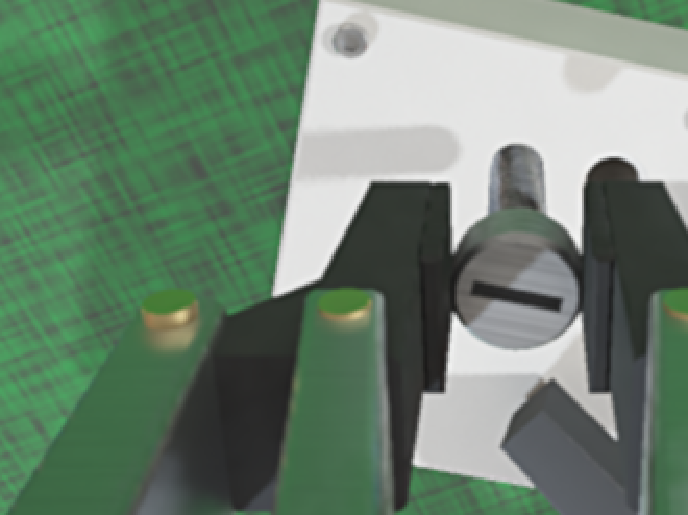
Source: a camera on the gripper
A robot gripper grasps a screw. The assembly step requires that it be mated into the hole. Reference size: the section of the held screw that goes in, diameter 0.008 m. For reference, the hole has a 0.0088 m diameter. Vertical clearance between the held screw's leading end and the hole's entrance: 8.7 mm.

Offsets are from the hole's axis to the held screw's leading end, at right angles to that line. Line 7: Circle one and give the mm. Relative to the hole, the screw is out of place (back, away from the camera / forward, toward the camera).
Forward, toward the camera, 9 mm
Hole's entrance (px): x=613, y=185
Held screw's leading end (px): x=517, y=166
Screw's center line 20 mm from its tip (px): x=517, y=227
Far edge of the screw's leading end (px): x=520, y=190
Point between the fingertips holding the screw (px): x=517, y=244
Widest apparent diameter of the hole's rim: 57 px
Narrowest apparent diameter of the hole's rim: 52 px
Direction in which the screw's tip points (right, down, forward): [0.00, -0.39, 0.92]
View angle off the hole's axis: 24.1°
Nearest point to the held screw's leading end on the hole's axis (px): x=618, y=209
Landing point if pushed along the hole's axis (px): x=517, y=144
